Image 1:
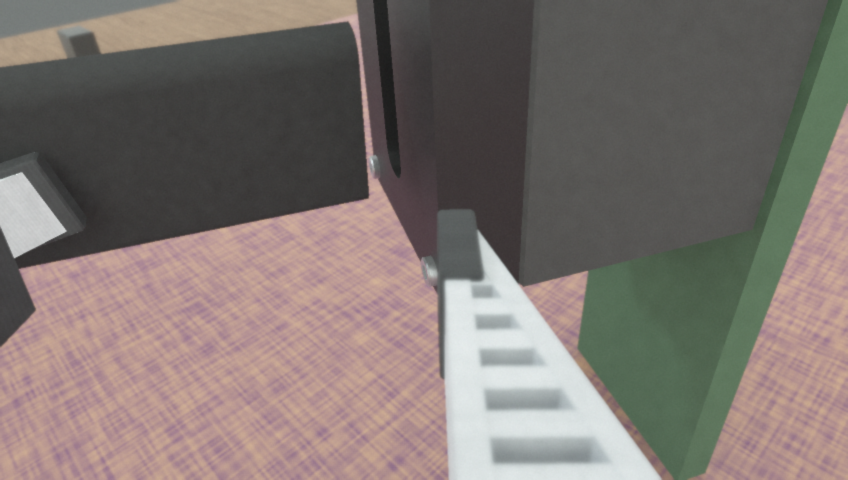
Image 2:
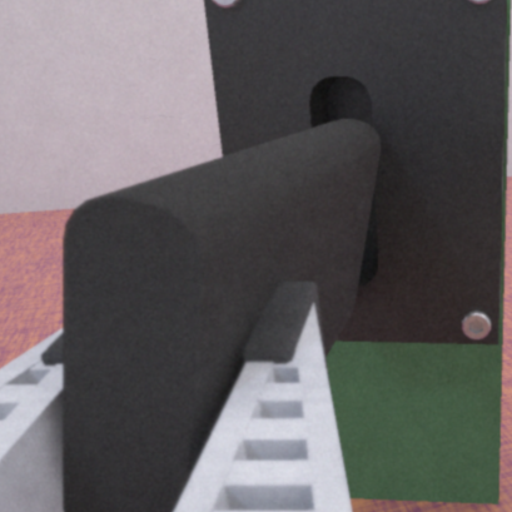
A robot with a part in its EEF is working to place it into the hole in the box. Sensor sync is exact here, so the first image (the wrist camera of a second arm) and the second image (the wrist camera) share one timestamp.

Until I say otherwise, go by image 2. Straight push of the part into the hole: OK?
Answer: Not yet. Roll the part 12° counterclockwise, as seen from its rear end. Move the part 0.75 cm up in the image. Then guide it straight in.

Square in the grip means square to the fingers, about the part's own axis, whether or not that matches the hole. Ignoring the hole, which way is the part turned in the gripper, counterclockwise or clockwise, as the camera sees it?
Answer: It's turned clockwise in the gripper.

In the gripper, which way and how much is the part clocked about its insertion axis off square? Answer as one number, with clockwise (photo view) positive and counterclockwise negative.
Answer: 12°
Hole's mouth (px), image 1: (387, 83)
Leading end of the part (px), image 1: (358, 118)
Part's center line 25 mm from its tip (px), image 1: (253, 136)
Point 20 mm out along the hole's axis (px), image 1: (302, 96)
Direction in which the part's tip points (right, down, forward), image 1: [0.95, -0.21, 0.21]
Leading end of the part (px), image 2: (340, 225)
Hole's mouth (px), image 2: (345, 186)
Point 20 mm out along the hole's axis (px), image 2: (323, 203)
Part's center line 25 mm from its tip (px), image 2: (310, 255)
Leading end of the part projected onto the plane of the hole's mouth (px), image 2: (347, 218)
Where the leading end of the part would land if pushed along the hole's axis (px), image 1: (389, 113)

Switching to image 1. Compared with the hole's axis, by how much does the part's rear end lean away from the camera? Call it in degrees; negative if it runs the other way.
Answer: 0

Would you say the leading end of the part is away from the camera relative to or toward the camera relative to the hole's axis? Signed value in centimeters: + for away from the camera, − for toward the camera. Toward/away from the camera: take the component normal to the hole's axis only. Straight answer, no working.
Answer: 0.27

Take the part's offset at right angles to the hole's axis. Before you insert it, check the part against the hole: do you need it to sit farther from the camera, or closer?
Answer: Closer
